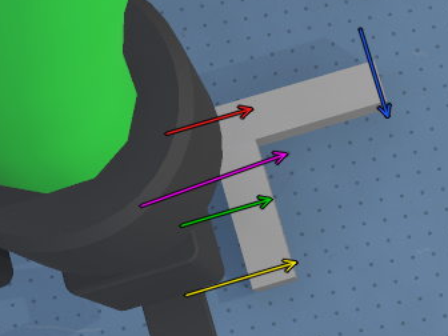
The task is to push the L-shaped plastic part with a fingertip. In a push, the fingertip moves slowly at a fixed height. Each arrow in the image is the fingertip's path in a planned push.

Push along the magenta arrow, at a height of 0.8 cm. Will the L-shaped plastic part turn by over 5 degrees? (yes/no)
no
